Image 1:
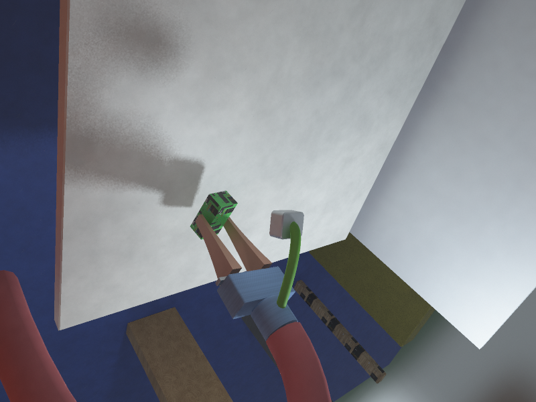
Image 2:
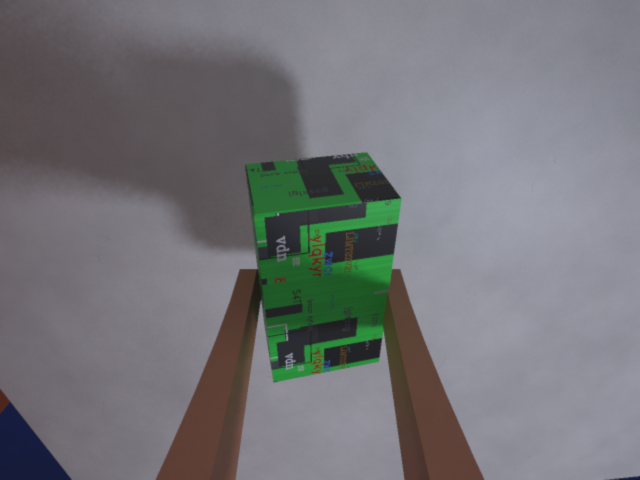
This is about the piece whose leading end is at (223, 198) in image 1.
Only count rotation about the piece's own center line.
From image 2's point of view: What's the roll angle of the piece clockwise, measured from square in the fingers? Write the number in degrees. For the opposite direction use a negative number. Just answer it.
-13

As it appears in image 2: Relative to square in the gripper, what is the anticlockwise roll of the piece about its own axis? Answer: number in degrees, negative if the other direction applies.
13

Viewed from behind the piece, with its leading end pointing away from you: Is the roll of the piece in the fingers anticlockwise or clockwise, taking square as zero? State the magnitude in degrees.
Clockwise, 13 degrees
